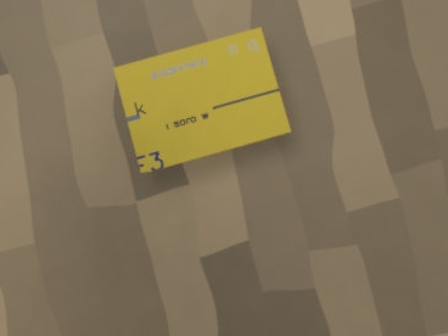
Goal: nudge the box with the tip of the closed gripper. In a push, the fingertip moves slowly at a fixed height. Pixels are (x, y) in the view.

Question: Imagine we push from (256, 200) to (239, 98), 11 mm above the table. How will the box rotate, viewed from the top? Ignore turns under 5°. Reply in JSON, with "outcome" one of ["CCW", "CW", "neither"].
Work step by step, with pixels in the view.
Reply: In the view, it goes mostly up.
The center of mass is at (203, 101).
The push's line passes right of the center of mass.
Pushing up, right of the center of mass, turns it counterclockwise.
Answer: {"outcome": "CCW"}
